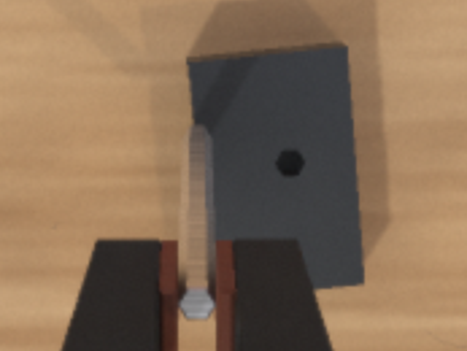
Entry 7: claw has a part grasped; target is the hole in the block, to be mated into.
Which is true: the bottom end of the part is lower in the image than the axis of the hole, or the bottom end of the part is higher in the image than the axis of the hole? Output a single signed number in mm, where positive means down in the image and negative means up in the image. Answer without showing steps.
-4.4

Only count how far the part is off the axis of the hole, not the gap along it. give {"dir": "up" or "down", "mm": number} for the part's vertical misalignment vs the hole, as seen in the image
{"dir": "up", "mm": 4.4}

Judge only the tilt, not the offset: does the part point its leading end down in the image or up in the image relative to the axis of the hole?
Up

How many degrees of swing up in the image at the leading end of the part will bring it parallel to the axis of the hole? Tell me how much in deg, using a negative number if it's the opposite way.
-5.1
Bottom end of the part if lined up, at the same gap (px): (291, 165)

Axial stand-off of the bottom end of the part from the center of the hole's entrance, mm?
Can't tell exactly when looking along the axis: about 0 to 12 mm. A side view would settle it.
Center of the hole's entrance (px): (290, 163)
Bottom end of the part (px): (197, 137)

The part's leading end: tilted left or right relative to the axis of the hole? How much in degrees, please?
2.5° right
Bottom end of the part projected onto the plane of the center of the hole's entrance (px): (196, 136)
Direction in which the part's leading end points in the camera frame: [0.00, -0.32, 0.95]
